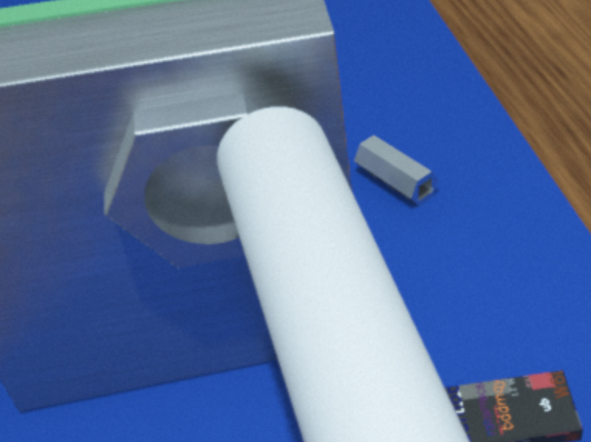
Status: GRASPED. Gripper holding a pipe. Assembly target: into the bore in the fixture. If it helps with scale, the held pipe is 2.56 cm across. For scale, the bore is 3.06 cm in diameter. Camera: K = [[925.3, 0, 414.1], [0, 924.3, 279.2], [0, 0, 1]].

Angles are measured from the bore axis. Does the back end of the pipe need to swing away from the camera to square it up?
Yes

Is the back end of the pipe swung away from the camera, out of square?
No

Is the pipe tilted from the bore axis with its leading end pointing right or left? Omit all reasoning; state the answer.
left

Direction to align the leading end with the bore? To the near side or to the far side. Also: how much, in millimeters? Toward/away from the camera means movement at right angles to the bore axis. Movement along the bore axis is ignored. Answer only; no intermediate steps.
far side, 12.6 mm
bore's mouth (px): [210, 196]
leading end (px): [273, 155]
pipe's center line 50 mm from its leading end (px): [330, 301]
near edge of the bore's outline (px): [200, 146]
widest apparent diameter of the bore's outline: 130 px
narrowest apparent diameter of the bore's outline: 98 px
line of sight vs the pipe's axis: 37°
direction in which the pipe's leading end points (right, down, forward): [-0.32, -0.66, 0.68]
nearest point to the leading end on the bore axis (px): [211, 206]
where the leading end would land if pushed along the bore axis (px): [271, 146]
